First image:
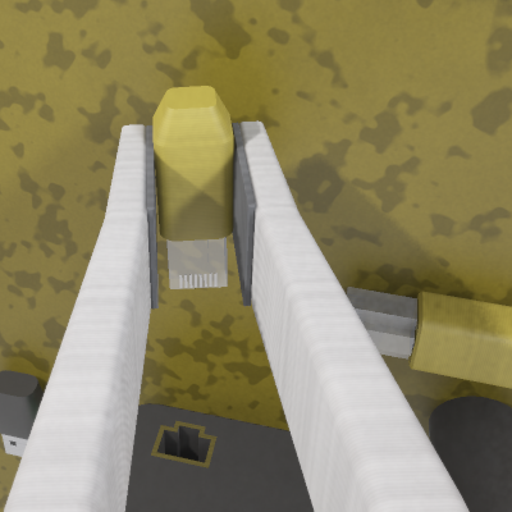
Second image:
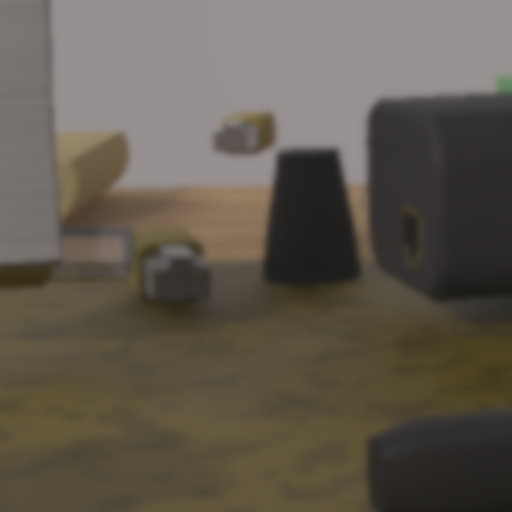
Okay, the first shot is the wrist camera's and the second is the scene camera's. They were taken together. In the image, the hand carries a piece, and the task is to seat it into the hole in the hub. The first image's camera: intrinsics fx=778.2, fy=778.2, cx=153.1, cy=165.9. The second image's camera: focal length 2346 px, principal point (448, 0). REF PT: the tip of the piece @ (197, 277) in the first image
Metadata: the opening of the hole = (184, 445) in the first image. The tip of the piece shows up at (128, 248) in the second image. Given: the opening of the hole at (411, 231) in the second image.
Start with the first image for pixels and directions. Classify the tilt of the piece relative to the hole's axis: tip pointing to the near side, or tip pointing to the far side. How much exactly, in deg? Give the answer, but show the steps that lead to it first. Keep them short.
Tip at (197, 277)
30 mm back along its center line: (193, 157)
If it were straight, that would be at (197, 153)
The difference has a component of 3.5 px to the near side
At about 2.81 px/mm, that's 3.5 / 2.81 = 1.2 mm
Its tail end leans asin(1.2 / 30) = 2° that way, so its tip points to the far side
=> 2 deg to the far side
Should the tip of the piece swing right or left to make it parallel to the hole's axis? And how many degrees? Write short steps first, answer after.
Tip at (197, 277)
30 mm back along its center line: (193, 157)
If it were straight, that would be at (197, 153)
The difference has a component of 4.6 px left
At about 5.41 px/mm, that's 4.6 / 5.41 = 0.9 mm
Its tail end leans asin(0.9 / 30) = 2° that way, so its tip points right
=> 2 deg left
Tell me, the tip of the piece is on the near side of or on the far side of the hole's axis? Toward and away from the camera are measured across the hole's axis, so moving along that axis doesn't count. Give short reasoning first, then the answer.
The first image: tip at (197, 277), hole at (184, 445)
The second image: tip at (128, 248), hole at (411, 231)
Let g be the gap along the axis, d the offset away from the first image's camera, and s the offset to the right in the first image
s ≈ 3.3 mm
In the first image it looks 32.6 mm out along the axis: 0.62 g + 0.79 d - 0.01 s = 32.6
In the second image it looks 53.1 mm out along the axis: 0.97 g - 0.03 d + 0.25 s = 53.1
Solving: g = 53.9 mm, d = -1.0 mm
=> near side
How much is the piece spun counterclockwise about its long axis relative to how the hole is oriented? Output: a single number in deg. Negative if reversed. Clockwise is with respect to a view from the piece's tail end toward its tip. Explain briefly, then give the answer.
Across its tip, its midline runs from (169, 279) to (225, 276)
Matched to the hole, that would run from (170, 273) to (225, 282)
So it's rolled about 17° counterclockwise
=> +17
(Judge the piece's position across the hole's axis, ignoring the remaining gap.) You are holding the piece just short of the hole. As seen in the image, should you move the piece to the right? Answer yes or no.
No
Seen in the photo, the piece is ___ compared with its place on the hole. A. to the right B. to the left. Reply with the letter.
A
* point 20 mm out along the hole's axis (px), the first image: (183, 389)
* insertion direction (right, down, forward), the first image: [0.03, 0.85, 0.53]
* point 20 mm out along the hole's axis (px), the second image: (309, 238)
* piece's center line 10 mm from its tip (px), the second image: (74, 250)
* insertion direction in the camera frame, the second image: [0.96, -0.04, 0.27]
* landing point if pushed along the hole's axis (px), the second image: (406, 229)
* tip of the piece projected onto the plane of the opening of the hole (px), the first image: (197, 448)
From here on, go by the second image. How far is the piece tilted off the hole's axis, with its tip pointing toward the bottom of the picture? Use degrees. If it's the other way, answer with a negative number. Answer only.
+3
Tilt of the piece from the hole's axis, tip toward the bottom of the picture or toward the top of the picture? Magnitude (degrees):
3 deg down
